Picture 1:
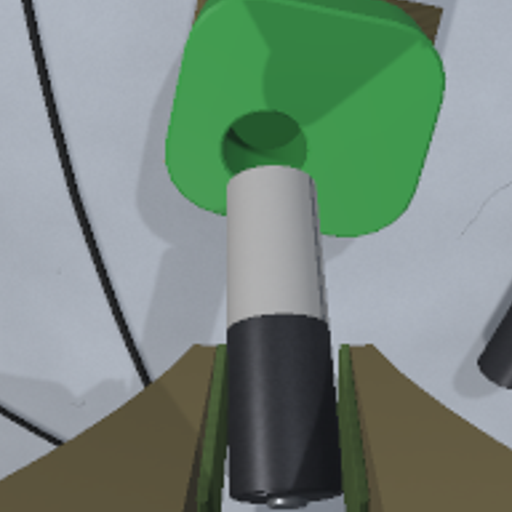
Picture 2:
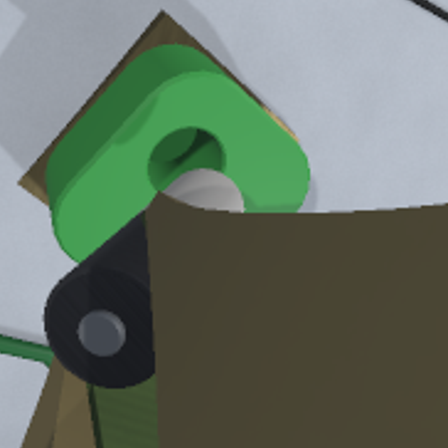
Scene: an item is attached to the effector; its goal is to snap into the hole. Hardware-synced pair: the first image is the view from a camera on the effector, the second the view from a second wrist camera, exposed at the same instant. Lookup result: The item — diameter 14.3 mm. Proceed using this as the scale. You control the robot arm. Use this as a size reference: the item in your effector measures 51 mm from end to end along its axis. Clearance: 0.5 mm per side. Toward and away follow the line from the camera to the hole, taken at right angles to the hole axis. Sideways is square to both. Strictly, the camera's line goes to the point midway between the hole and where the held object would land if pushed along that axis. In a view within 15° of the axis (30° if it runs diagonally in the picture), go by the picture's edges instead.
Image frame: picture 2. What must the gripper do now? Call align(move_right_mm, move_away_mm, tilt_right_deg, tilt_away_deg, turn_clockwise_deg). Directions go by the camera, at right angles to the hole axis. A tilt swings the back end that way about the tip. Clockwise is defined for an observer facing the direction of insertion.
align(1.3, -0.6, 17, 27, 0)
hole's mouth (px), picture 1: (264, 151)
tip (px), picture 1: (271, 187)
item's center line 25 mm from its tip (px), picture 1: (278, 330)
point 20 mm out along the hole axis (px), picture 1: (261, 201)
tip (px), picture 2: (204, 209)
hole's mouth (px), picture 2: (186, 166)
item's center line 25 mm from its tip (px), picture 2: (167, 255)
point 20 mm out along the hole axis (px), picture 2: (217, 218)
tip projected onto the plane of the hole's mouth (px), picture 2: (182, 172)
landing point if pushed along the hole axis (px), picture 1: (272, 151)
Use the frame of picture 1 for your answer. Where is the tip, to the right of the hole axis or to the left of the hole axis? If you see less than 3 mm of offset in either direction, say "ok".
ok
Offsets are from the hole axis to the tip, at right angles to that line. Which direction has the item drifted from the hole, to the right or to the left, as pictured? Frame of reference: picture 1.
It has drifted to the right.
